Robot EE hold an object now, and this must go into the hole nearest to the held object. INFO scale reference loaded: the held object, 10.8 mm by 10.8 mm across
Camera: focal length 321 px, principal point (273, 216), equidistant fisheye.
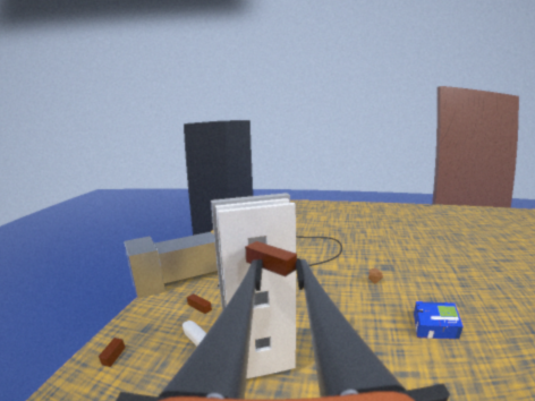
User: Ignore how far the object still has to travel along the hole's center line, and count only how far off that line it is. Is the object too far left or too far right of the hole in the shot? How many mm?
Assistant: Left, 5.9 mm
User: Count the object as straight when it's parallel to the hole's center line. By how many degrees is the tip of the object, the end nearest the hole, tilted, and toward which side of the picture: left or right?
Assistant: 34° to the left
